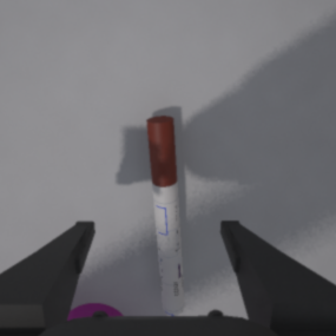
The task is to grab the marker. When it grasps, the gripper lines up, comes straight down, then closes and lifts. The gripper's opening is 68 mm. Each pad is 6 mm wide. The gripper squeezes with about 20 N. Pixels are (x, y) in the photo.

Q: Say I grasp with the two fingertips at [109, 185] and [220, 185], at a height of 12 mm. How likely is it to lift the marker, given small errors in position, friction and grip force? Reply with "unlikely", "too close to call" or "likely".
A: too close to call
